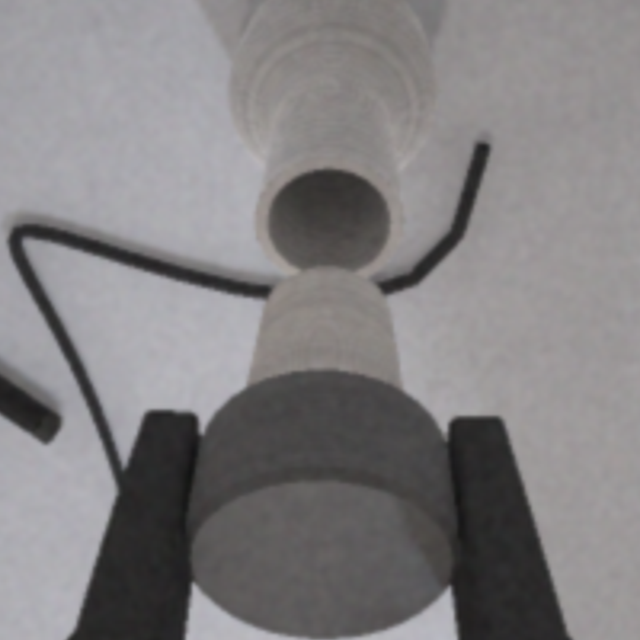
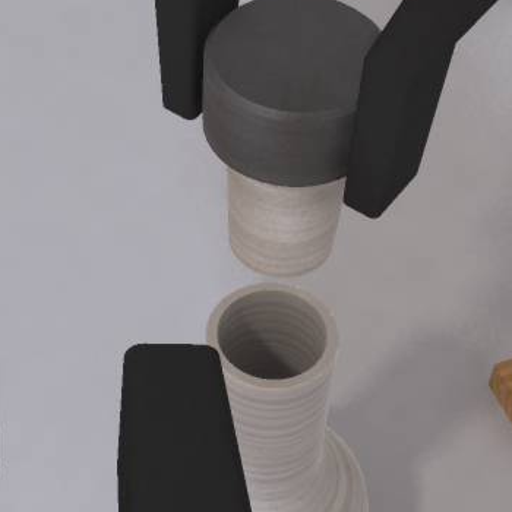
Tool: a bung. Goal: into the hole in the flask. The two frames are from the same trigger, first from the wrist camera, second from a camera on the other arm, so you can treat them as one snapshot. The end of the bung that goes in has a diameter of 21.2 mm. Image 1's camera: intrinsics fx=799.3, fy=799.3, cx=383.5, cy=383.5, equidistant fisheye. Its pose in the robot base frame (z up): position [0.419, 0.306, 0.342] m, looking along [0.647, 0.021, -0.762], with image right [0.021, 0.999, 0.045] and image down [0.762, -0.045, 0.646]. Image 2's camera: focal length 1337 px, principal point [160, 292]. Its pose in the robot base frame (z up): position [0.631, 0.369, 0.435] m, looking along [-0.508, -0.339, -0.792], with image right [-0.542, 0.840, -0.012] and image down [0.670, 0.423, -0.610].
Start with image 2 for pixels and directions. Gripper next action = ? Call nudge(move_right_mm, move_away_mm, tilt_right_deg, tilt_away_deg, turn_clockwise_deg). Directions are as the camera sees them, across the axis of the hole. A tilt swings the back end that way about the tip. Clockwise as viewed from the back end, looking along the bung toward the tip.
nudge(0.0, -0.1, 0, -1, 0)
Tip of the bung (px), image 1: [326, 322]
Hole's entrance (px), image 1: [329, 224]
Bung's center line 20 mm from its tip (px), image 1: [324, 413]
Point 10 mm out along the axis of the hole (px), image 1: [328, 253]
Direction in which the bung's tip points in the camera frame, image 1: [-0.04, -0.64, 0.77]
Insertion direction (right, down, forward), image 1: [-0.04, -0.65, 0.76]
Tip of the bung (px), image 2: [281, 237]
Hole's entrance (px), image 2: [272, 333]
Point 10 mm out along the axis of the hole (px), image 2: [274, 303]
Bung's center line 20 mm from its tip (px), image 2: [288, 161]
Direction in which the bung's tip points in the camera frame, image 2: [0.01, 0.62, 0.79]
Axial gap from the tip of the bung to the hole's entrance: 30.0 mm
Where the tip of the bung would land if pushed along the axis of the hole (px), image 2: [272, 333]
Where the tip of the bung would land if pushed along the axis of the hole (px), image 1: [329, 224]
